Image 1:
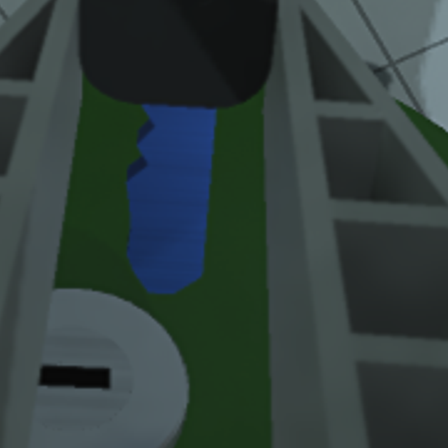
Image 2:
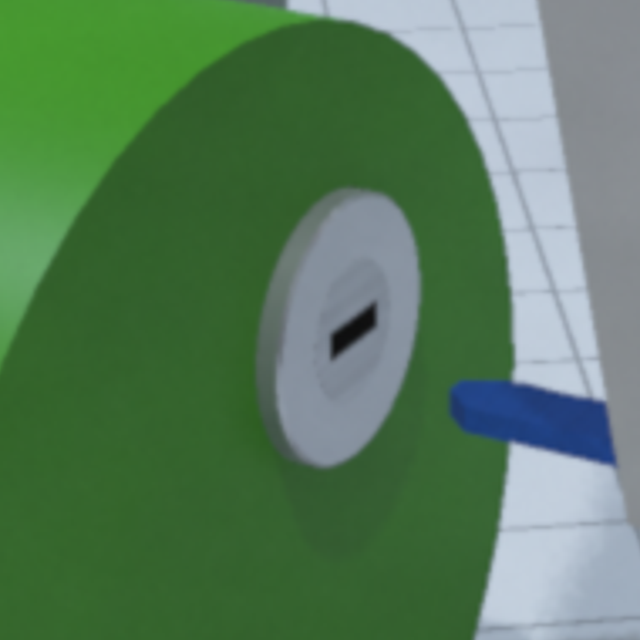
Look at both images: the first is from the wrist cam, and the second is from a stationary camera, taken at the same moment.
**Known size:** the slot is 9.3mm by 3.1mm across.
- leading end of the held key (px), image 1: (160, 284)
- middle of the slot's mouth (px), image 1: (71, 376)
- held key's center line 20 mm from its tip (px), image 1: (169, 143)
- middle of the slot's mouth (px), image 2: (353, 330)
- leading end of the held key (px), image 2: (455, 396)
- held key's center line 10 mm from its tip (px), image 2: (551, 418)
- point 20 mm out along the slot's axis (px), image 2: (533, 369)
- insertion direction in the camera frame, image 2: [-0.92, -0.18, 0.36]
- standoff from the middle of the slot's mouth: 16.5 mm
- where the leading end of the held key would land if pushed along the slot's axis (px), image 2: (304, 363)
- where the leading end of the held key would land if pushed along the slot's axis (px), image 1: (149, 382)
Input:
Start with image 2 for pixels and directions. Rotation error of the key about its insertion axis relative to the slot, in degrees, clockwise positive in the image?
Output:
+4
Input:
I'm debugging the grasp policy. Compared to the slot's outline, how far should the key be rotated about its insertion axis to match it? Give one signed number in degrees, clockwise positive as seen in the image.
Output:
-4°
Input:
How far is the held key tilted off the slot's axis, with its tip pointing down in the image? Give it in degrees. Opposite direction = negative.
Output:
-1
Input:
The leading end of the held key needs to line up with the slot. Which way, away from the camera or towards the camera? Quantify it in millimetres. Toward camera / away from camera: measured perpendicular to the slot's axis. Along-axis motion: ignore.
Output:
8.3 mm away
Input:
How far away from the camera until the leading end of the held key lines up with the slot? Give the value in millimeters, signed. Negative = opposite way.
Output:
+8.3
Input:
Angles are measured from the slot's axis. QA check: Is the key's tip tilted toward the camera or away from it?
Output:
The tip is tilted 3° toward the camera.
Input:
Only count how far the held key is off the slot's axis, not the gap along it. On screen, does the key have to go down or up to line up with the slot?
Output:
Up
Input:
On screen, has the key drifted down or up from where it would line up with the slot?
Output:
Down
